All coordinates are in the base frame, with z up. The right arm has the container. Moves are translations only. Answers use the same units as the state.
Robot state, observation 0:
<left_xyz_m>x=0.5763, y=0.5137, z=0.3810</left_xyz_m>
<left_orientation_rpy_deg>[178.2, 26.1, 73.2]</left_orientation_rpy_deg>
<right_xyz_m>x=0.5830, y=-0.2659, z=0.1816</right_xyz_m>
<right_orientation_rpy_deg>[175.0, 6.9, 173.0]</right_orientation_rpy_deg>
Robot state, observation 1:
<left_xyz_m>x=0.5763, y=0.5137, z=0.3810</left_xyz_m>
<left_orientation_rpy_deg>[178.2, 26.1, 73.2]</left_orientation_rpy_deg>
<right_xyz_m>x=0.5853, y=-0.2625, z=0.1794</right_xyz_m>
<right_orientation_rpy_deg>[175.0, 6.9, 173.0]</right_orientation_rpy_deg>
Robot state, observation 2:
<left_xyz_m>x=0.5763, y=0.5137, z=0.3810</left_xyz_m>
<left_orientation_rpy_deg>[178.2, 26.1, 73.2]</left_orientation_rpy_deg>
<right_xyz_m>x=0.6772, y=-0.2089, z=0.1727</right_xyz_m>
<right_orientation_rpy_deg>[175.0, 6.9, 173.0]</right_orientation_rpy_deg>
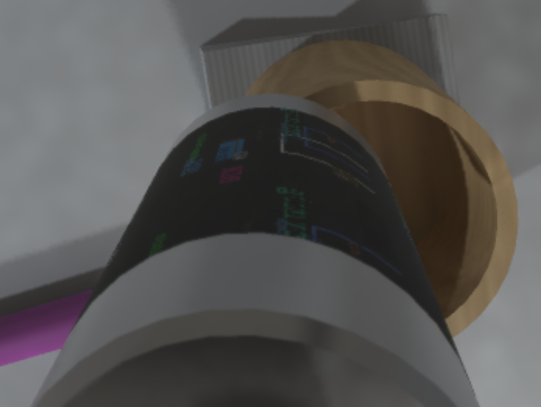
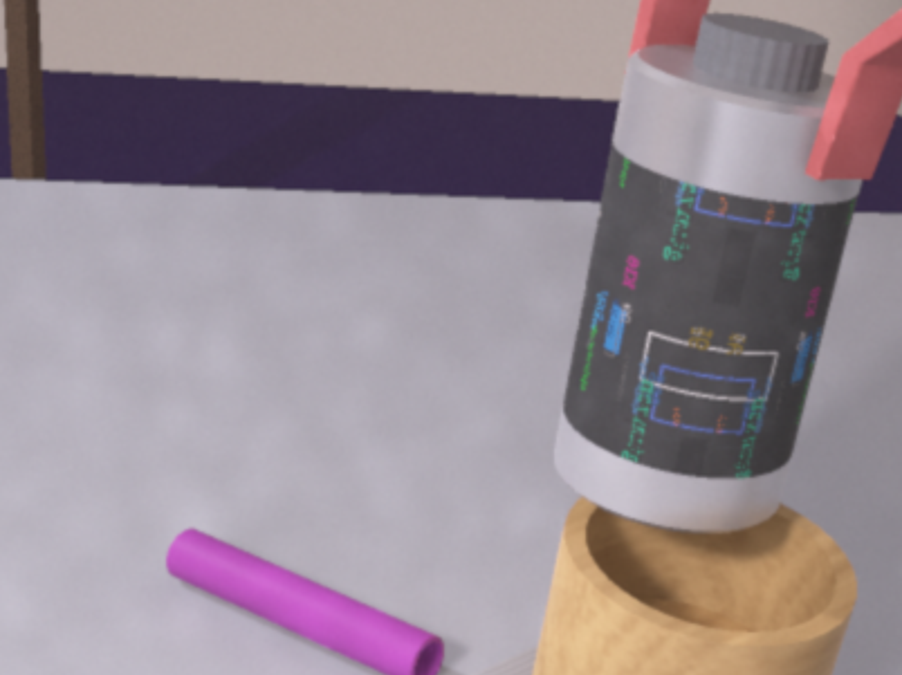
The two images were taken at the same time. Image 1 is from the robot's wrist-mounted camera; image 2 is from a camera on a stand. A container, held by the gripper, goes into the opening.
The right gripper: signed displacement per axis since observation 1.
x=0.0919, y=0.0536, z=-0.0067
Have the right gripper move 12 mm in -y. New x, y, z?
x=0.6772, y=-0.2209, z=0.1727
